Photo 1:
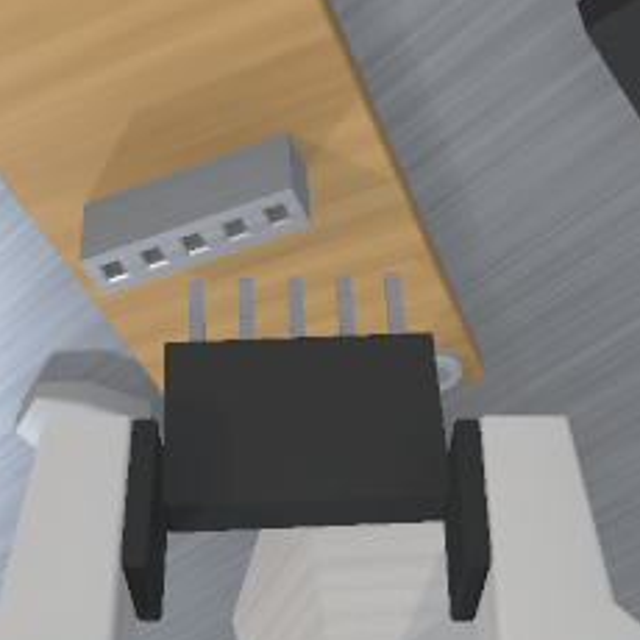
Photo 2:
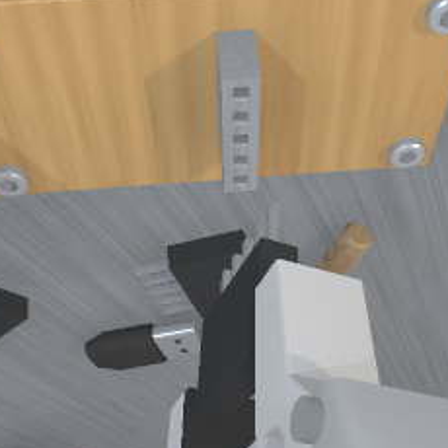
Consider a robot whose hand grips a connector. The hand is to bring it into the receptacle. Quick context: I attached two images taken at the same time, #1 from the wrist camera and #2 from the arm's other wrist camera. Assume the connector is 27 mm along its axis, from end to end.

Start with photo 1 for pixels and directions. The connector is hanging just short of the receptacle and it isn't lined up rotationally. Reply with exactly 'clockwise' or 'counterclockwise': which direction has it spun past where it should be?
clockwise
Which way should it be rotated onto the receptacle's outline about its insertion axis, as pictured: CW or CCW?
CCW
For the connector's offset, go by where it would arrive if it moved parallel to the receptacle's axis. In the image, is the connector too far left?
No
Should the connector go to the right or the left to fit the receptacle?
It should go to the left.
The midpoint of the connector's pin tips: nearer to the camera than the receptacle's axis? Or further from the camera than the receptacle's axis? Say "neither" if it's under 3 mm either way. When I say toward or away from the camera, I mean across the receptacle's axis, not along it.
nearer
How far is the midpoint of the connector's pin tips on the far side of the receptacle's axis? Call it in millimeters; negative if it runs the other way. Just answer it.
-5
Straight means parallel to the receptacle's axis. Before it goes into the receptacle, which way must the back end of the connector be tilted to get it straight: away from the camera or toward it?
The back end must be tilted 9° toward the camera.
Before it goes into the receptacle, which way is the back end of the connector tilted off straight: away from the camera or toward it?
The back end is tilted 9° away from the camera.
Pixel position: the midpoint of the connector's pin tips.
[294, 281]
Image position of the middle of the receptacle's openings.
[193, 244]
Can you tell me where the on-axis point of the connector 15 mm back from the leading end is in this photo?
[301, 402]
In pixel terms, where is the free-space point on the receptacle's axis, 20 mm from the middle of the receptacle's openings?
[192, 375]
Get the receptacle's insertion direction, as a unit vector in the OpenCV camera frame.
[-0.05, -0.78, 0.63]
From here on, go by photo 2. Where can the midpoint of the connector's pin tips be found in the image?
[248, 240]
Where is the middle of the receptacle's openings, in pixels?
[240, 140]
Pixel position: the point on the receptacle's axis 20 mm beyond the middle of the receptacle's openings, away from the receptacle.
[253, 243]
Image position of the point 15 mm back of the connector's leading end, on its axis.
[245, 316]
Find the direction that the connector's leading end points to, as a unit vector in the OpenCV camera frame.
[0.03, -0.87, 0.48]
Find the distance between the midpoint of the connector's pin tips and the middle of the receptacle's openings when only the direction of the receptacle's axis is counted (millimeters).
11 mm
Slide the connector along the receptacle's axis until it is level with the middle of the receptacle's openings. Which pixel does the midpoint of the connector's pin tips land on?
[242, 186]
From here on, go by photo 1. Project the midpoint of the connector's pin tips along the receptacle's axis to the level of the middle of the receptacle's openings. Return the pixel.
[290, 208]
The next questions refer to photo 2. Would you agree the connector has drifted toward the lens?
No
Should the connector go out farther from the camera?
No
